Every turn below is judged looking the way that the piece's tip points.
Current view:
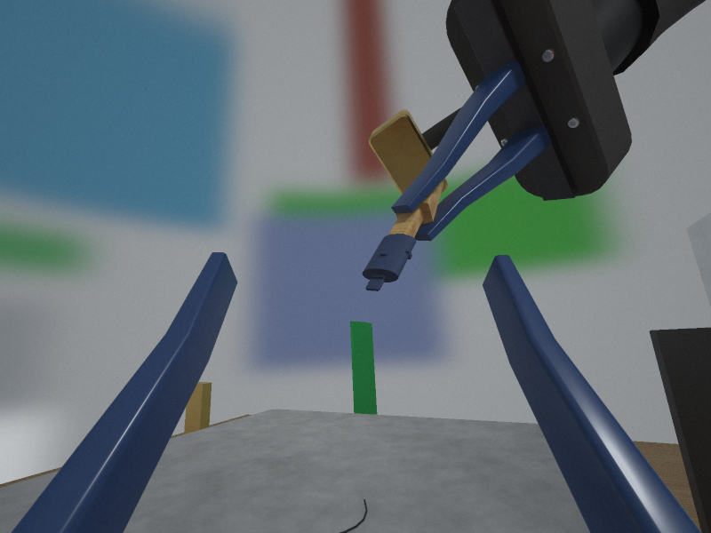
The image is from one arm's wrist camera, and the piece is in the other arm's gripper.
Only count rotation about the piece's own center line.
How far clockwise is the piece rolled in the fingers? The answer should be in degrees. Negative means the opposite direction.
-18
